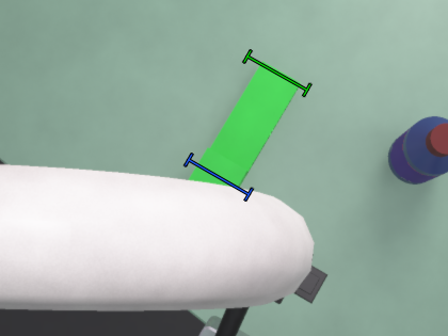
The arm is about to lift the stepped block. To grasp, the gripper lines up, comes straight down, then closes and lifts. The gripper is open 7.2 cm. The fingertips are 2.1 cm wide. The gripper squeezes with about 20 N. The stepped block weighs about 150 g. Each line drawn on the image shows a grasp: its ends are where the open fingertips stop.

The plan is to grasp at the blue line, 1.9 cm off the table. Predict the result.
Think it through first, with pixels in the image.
Open fingertips: [188, 159] and [248, 194]
Way in: clear.
The fingers overlap it by 1.9 cm from their tips.
Width at the pads: 4.6 cm
Once gripped, the pads press on it head-on.
Weight: about 150 g
Center of mass: [236, 146], 3.8 cm horizontally from the middle of where it's gripped
The pads can hold that.
Answer: It's held firmly, and lifts cleanly.
